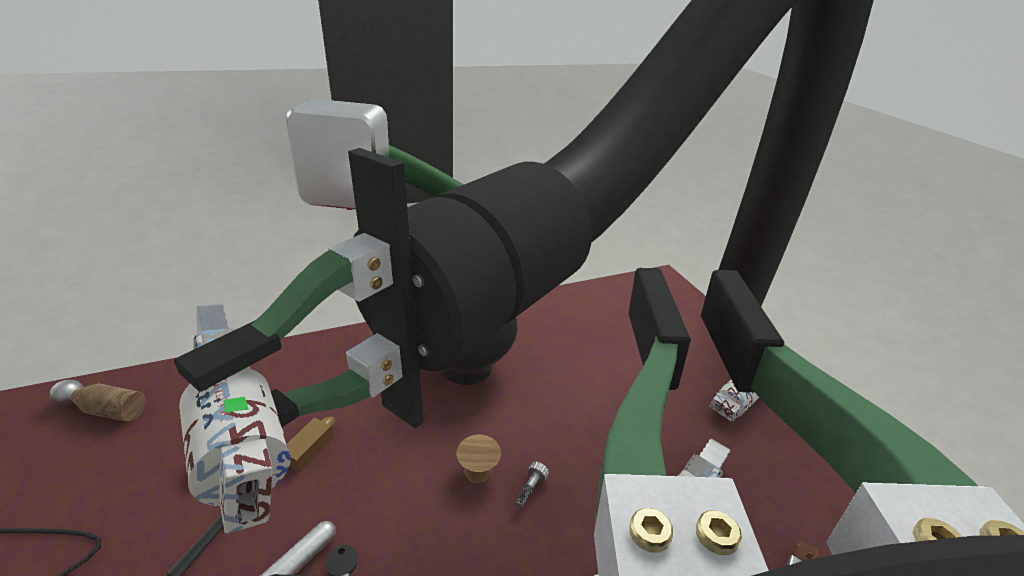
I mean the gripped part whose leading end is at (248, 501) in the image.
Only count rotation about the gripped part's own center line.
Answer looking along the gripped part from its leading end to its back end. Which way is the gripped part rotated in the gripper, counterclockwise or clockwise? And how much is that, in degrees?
Clockwise, 14 deg

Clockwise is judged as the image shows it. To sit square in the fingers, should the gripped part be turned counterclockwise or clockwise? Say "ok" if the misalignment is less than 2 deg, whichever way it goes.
Counterclockwise
